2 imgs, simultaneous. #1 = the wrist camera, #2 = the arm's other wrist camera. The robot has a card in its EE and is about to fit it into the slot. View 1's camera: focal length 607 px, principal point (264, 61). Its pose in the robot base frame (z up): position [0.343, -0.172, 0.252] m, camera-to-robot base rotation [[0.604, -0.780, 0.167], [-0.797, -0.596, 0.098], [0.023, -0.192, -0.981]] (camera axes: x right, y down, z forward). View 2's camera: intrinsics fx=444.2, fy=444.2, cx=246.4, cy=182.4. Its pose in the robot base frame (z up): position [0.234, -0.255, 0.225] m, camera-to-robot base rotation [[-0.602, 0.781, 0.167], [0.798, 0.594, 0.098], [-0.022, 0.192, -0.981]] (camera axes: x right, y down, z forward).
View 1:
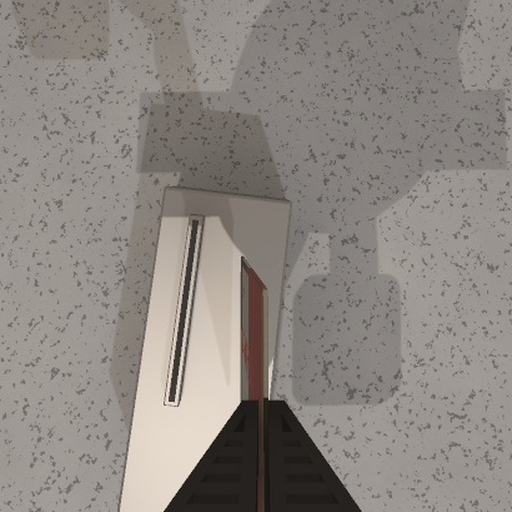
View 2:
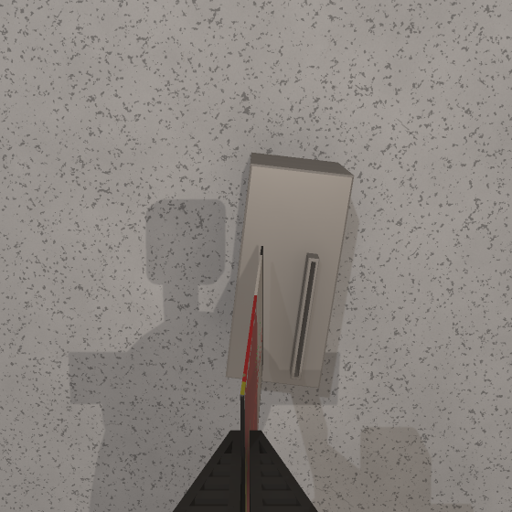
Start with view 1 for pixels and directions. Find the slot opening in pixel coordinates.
(183, 308)
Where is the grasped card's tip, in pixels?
(241, 348)
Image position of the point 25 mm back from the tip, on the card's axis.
(246, 369)
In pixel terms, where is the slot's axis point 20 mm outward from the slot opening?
(176, 322)
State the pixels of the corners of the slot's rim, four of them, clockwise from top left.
(192, 220), (198, 221), (174, 401), (168, 400)
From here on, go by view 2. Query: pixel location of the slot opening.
(304, 321)
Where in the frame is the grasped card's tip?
(262, 306)
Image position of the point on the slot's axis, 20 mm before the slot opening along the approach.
(310, 346)
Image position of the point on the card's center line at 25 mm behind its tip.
(258, 341)
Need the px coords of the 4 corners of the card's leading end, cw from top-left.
(261, 248), (263, 248), (263, 359), (261, 359)
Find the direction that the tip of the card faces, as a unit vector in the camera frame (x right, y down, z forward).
[0.08, -0.24, 0.97]
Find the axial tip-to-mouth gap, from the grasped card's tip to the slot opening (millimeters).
7.0
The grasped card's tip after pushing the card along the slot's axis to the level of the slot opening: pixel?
(262, 298)
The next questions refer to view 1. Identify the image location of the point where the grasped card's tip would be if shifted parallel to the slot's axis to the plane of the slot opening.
(242, 342)
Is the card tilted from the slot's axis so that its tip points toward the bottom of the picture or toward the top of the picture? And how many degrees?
3 degrees down
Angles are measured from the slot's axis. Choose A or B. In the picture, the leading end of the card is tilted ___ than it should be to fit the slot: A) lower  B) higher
A
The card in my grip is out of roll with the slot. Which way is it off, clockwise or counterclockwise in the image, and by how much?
Counterclockwise, by 7°.
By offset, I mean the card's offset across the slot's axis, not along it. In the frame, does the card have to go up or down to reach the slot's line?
It has to go up in the frame.
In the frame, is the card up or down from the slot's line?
It's down from the line in the frame.
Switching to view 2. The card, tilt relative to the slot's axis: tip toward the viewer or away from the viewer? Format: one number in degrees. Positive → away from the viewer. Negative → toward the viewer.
-2
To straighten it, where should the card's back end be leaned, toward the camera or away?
It should be leaned toward the camera.
